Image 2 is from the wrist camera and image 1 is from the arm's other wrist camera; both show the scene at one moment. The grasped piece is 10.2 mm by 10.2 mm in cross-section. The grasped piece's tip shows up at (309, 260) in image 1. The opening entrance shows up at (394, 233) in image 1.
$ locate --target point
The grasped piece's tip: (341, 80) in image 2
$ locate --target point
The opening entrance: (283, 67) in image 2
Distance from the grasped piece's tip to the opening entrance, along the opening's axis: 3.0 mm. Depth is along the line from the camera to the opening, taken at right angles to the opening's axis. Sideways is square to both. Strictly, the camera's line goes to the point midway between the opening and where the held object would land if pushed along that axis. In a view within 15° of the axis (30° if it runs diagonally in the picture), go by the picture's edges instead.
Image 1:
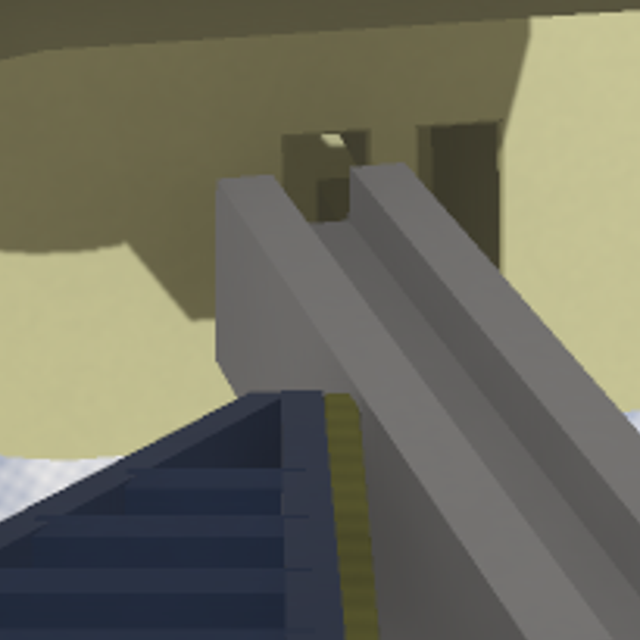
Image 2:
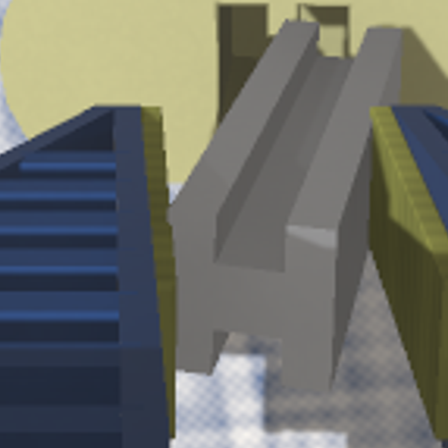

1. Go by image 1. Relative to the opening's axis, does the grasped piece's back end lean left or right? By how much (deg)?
Right, 4.7 degrees
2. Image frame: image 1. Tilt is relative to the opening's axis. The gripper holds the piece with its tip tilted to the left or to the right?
The tip is tilted to the left.
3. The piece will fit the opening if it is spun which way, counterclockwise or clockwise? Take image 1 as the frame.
counterclockwise
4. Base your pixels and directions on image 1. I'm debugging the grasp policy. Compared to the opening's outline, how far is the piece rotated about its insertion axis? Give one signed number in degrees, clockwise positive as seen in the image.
1.7°
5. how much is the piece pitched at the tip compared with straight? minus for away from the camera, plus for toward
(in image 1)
+6.5°
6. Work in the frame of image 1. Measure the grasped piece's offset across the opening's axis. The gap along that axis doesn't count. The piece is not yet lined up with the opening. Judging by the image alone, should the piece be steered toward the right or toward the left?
Toward the right
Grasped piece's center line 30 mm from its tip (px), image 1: (509, 543)
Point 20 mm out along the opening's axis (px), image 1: (477, 376)
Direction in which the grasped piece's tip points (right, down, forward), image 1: [-0.26, -0.30, 0.92]
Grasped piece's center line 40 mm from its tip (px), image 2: (264, 264)
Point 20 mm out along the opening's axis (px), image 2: (274, 158)
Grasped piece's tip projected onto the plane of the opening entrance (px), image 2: (341, 68)
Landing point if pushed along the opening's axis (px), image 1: (300, 241)
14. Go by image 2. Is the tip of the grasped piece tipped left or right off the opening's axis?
Right
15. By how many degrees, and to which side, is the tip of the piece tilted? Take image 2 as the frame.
7.2° to the right
